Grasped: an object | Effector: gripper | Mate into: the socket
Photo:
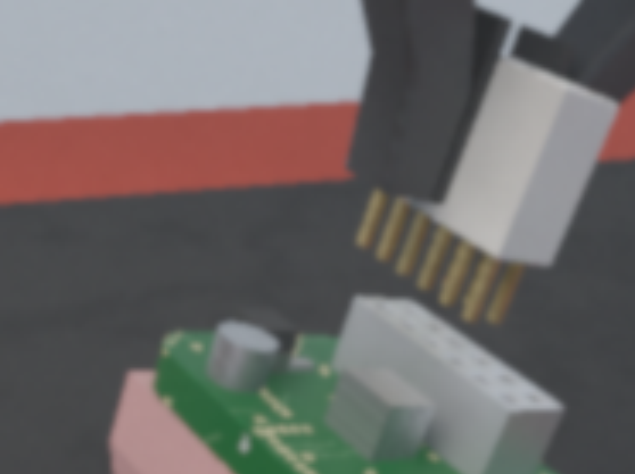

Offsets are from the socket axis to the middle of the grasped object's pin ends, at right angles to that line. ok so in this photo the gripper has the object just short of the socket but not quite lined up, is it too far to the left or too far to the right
too far to the left
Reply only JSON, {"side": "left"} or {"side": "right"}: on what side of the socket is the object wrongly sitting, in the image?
{"side": "left"}
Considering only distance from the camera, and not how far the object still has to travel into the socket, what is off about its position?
It is too far from the camera
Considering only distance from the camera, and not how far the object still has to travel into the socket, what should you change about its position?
Move it closer to the camera
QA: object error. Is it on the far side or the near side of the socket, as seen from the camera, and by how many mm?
Far side, 14.7 mm
